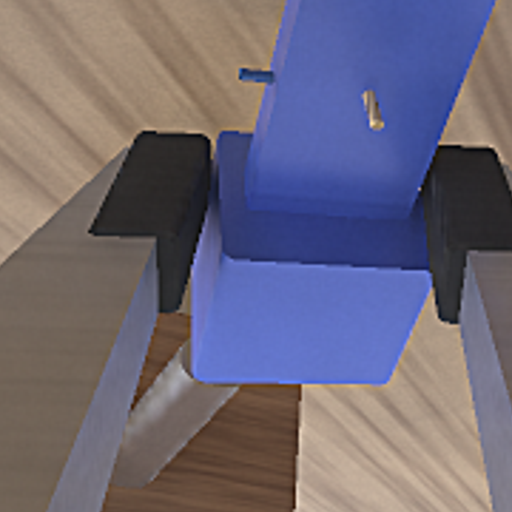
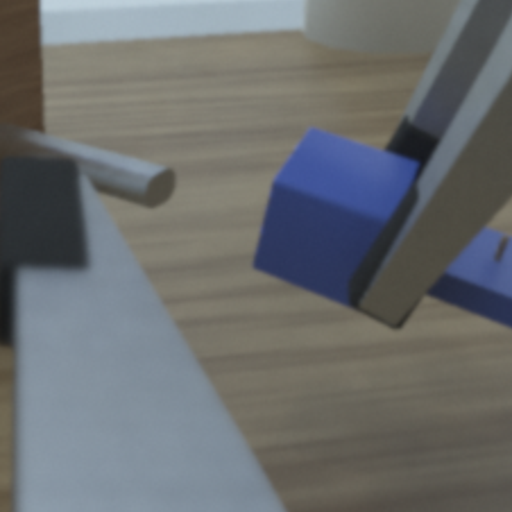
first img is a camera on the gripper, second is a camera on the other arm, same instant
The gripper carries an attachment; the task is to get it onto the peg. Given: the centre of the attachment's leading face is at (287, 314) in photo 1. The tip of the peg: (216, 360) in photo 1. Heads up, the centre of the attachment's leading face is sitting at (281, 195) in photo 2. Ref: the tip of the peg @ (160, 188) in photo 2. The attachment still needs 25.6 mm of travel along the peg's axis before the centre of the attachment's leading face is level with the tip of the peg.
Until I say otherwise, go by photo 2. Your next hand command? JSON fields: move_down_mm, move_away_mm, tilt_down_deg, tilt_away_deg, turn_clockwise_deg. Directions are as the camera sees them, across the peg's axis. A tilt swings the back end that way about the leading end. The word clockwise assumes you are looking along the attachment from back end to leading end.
{"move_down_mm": 4.7, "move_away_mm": 2.4, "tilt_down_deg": -5, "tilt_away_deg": -16, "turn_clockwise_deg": 5}
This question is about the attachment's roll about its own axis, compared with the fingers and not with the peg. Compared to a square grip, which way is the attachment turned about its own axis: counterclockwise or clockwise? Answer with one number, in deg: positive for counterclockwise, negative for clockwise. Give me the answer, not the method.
9
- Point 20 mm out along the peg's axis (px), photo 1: (271, 295)
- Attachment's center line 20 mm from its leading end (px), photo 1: (327, 190)
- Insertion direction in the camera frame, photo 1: [-0.46, 0.62, 0.64]
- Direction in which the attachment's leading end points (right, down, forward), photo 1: [-0.26, 0.80, 0.54]
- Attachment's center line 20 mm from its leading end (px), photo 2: (397, 238)
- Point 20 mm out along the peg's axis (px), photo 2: (252, 215)
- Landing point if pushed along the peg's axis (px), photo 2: (160, 162)
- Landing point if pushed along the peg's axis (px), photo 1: (211, 397)
